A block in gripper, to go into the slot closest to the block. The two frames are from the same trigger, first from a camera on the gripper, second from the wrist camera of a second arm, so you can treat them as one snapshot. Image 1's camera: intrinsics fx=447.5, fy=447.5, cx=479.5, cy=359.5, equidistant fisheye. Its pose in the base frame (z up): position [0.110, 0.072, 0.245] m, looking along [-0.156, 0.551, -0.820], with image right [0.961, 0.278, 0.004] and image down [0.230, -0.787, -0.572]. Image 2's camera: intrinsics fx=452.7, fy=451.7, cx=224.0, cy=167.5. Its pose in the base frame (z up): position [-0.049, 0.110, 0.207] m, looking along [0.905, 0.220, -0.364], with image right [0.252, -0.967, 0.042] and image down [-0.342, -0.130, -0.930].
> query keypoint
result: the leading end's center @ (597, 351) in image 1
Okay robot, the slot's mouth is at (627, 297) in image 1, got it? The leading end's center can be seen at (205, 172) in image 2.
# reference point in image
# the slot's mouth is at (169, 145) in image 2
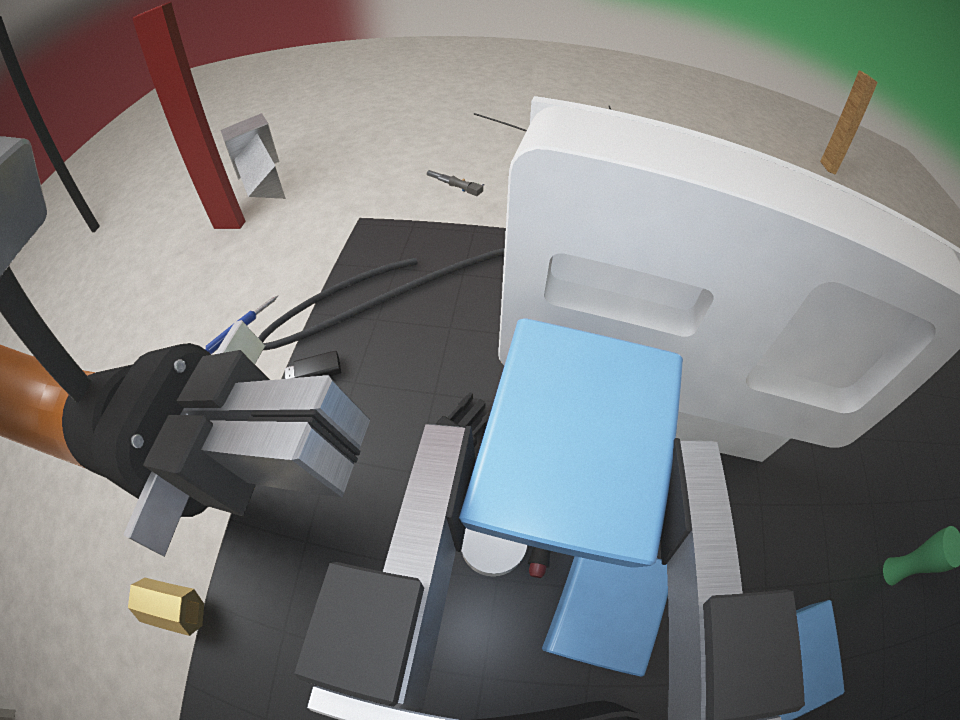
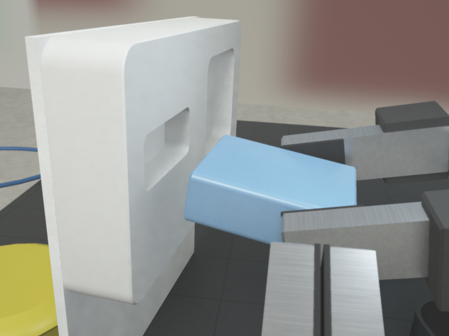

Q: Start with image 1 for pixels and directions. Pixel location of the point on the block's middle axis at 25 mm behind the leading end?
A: (583, 424)
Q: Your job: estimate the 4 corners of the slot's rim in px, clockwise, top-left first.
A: (551, 250), (717, 292), (691, 339), (542, 302)
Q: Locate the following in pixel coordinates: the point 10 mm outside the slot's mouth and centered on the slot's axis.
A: (625, 319)
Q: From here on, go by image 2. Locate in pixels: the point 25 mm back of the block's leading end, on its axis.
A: (261, 188)
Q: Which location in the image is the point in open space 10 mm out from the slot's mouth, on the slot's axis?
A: (191, 148)
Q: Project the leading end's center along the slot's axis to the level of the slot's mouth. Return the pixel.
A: (164, 166)
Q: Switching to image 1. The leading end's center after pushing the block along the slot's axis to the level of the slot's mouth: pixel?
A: (603, 308)
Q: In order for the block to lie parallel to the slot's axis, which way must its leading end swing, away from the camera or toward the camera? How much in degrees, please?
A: 8° away
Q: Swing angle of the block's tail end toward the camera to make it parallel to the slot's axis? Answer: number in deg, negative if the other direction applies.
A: 8
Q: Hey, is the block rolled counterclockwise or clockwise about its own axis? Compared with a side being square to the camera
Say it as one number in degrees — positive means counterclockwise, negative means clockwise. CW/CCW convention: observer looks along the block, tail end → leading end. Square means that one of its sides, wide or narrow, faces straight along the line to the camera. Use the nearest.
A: -5
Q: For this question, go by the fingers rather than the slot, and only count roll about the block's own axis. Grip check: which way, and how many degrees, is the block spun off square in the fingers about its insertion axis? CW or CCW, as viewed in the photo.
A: CW 4°
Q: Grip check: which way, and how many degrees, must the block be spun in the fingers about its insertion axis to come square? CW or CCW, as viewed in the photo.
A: CCW 4°
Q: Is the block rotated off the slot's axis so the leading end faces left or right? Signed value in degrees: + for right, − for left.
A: 1
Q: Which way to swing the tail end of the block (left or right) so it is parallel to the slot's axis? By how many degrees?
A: 1° right
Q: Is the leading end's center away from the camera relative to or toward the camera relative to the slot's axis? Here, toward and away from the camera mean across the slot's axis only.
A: away
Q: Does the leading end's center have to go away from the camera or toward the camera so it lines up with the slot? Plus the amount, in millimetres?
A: 7 mm toward
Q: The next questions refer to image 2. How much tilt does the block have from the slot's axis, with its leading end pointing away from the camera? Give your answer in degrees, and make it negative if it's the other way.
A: -3
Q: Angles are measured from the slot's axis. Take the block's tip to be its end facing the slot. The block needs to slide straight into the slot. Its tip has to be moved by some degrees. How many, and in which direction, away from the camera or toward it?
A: 3 degrees, away from the camera.
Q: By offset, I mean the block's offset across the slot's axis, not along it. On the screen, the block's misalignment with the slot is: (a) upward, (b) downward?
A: (b) downward
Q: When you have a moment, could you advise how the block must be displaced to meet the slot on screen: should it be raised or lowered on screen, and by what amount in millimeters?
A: Raised, 10 mm
